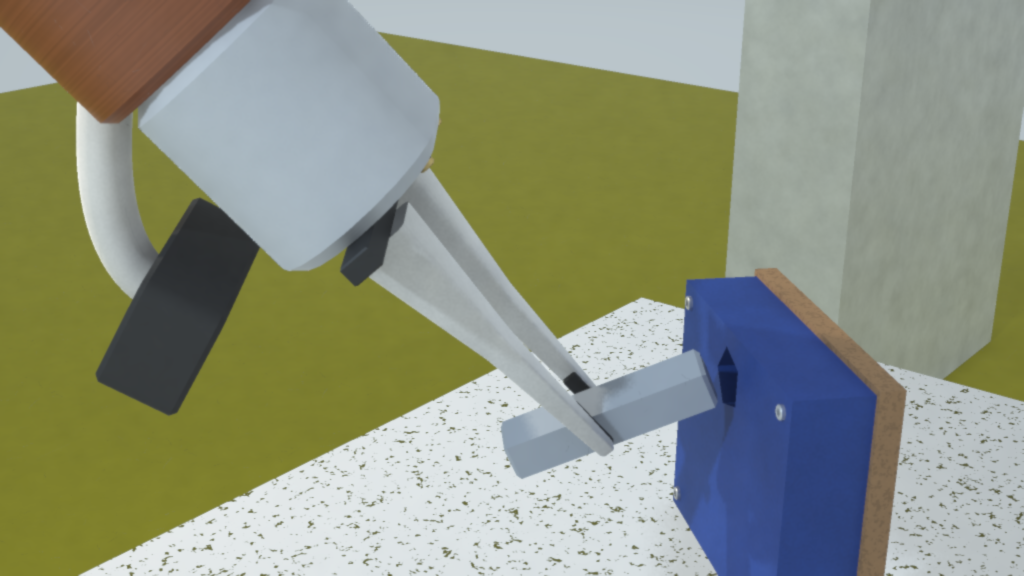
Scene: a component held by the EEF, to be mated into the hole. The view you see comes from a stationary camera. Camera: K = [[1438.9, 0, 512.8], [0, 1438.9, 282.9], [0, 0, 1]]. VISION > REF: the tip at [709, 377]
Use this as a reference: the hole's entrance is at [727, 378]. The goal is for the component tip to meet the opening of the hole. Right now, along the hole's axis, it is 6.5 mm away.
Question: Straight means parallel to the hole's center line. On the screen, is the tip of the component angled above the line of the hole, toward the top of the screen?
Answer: Yes
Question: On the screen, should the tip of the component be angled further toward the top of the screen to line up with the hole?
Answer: No
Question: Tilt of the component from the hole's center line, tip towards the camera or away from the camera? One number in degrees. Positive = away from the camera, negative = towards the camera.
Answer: -22
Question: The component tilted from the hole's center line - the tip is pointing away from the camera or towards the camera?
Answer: towards
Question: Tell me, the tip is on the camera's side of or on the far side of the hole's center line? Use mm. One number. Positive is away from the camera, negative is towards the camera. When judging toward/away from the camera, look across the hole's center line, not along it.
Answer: -3.4
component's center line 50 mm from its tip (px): [544, 439]
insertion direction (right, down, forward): [0.98, -0.05, 0.18]
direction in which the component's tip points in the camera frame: [0.92, -0.36, -0.16]
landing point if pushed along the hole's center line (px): [731, 376]
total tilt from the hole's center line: 27°
